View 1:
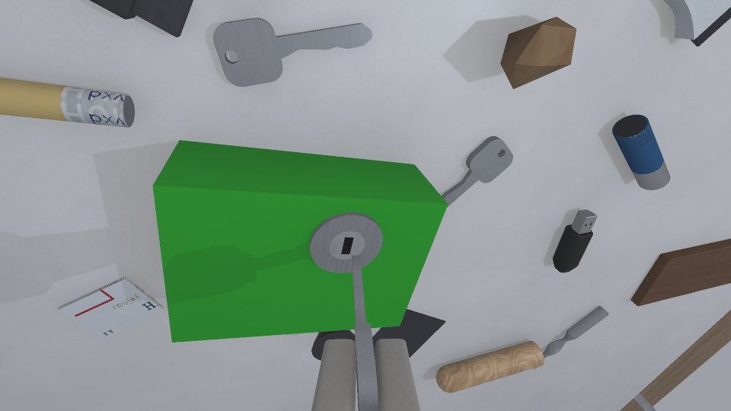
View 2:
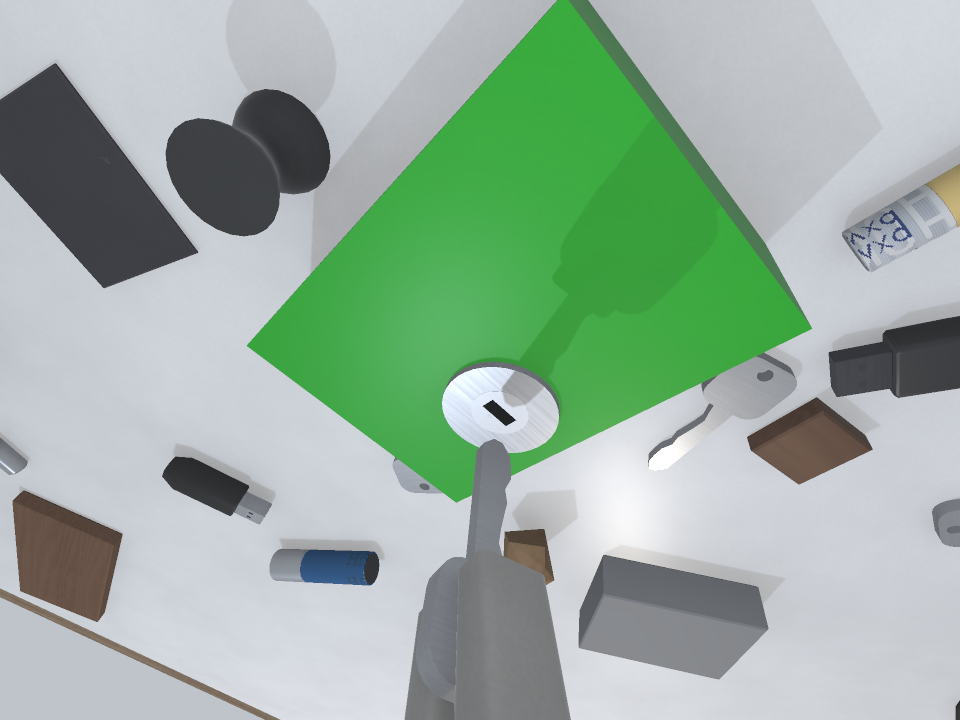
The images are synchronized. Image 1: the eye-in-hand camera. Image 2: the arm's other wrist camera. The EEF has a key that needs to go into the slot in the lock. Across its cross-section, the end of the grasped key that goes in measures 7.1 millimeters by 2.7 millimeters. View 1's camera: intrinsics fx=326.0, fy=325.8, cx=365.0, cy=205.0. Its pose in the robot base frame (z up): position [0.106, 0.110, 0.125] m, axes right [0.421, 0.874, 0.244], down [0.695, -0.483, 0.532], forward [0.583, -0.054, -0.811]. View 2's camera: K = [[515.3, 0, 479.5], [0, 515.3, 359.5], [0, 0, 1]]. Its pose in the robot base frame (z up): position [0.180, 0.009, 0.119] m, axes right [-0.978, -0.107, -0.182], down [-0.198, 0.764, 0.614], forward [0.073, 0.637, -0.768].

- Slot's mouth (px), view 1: [347, 245]
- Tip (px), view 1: [355, 257]
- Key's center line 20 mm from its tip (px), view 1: [359, 303]
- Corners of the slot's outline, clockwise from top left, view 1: [344, 237], [353, 237], [349, 254], [341, 254]
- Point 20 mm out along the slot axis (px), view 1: [360, 286]
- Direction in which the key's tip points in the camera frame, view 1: [-0.08, -0.52, 0.85]
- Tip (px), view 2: [494, 444]
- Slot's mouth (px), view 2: [499, 413]
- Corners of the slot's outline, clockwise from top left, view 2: [482, 405], [492, 399], [516, 420], [505, 426]
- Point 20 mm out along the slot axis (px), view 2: [483, 483]
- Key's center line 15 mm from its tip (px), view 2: [492, 497]
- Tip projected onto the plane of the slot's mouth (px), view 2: [500, 418]
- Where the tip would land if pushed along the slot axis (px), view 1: [350, 242]

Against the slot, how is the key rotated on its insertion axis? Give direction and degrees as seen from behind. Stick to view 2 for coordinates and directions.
Anticlockwise 12°

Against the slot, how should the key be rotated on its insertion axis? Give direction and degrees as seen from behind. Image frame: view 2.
Clockwise 12°

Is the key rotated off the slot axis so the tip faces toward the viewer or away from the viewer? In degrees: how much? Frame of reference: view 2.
8 degrees away

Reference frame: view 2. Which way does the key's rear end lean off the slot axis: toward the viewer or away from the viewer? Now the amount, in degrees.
8 degrees toward

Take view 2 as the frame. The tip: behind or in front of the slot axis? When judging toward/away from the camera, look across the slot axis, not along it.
Behind

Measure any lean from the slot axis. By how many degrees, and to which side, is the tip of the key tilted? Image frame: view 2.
6° to the left

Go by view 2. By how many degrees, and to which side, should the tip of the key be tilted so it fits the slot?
6° to the right

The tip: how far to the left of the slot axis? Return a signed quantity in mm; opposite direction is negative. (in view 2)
-1

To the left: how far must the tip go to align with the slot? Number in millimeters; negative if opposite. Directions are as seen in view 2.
1
